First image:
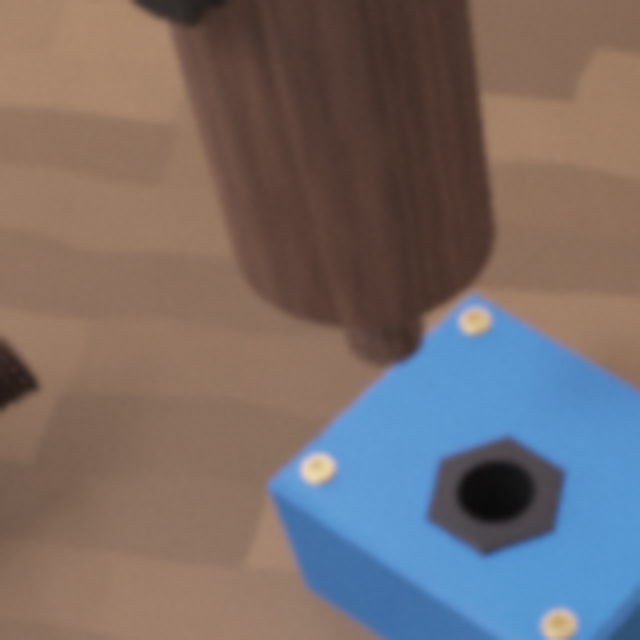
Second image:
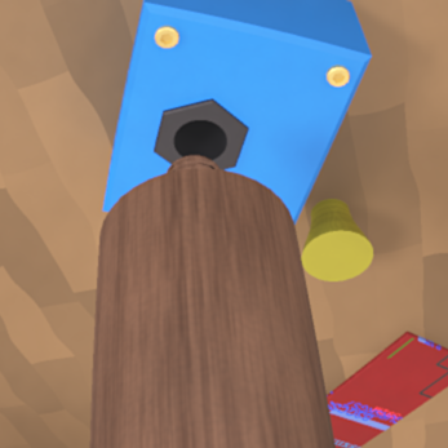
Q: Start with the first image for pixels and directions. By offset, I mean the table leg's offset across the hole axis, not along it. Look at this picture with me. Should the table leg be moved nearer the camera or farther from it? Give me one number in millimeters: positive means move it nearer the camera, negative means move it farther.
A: +6.2 mm
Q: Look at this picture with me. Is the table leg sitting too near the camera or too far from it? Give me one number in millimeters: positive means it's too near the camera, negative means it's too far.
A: -6.2 mm
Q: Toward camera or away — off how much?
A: 6.2 mm away from the camera.
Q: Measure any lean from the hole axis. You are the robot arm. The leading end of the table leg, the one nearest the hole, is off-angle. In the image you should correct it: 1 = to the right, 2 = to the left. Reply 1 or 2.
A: 1
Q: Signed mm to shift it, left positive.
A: -9.8 mm
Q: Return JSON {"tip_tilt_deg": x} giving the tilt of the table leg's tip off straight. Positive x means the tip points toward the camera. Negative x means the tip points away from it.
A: {"tip_tilt_deg": 2.7}
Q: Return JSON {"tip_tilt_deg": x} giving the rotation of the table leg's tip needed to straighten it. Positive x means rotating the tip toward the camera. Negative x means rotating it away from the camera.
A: {"tip_tilt_deg": -2.7}
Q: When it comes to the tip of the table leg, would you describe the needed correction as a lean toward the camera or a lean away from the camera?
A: Away
